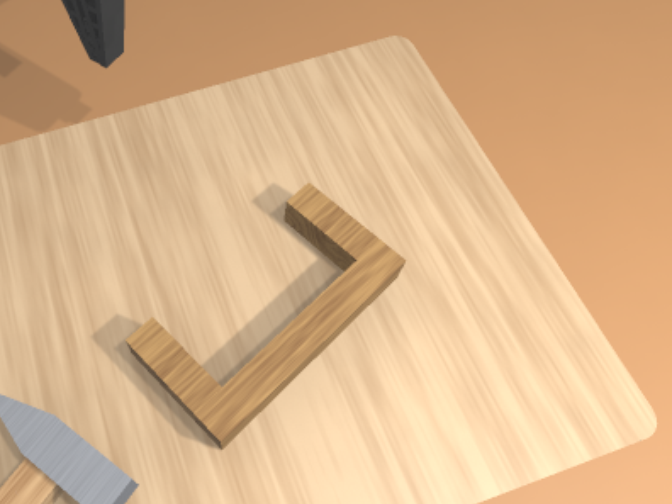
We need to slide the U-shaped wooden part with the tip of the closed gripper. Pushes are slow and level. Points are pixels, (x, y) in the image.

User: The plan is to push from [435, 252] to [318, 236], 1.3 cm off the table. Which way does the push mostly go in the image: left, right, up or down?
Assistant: left

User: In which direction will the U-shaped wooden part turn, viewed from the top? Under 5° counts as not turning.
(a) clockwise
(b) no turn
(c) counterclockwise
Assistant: c
